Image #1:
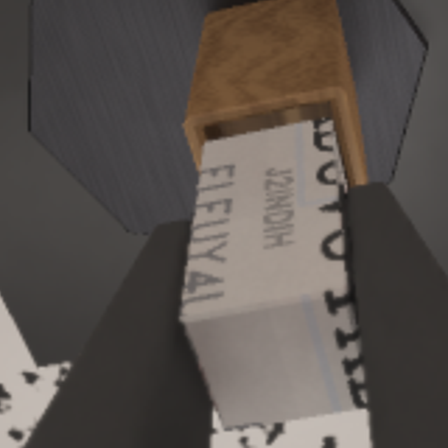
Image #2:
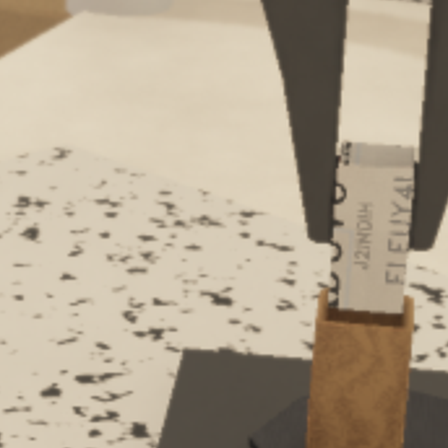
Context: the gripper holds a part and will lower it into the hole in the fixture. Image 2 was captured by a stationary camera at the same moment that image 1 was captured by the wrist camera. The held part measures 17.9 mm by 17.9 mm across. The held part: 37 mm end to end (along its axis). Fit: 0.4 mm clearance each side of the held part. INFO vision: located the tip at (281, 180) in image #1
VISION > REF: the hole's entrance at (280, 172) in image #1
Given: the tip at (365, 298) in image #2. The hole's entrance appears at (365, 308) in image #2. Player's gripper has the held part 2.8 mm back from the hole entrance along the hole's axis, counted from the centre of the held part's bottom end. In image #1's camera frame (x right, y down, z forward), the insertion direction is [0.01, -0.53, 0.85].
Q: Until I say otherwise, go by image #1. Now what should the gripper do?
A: It's lined up and straight, so guide it straight in.
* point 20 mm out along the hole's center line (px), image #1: (279, 255)
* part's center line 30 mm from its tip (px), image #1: (281, 321)
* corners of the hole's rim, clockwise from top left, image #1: (201, 130), (330, 104), (355, 211), (235, 234)
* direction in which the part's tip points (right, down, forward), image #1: [0.00, -0.53, 0.85]
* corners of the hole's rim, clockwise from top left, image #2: (329, 291), (404, 298), (403, 326), (325, 319)
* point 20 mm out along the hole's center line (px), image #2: (372, 232)
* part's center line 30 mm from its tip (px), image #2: (375, 182)
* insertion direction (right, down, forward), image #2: [-0.05, 0.94, 0.34]
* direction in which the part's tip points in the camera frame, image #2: [-0.04, 0.94, 0.33]
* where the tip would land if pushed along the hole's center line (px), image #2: (364, 309)
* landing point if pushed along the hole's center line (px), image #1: (281, 170)
